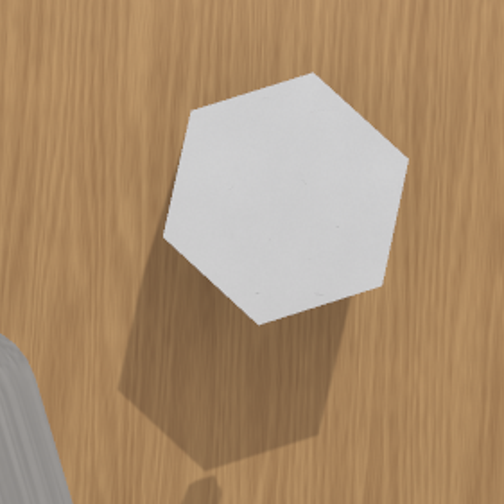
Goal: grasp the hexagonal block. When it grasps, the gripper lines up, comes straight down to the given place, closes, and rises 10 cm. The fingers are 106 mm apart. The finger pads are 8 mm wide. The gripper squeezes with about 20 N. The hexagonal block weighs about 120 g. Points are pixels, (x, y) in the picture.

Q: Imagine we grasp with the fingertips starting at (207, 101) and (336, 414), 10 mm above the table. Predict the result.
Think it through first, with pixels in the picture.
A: Way in: clear.
The fingers overlap it by 27 mm from their tips.
Width at the pads: 63 mm
Once gripped, the pads press on it head-on.
Weight: about 120 g
Center of mass: (279, 196), 9 mm horizontally from the middle of where it's gripped
The pads can hold that.
Answer: It's held firmly, and lifts cleanly.
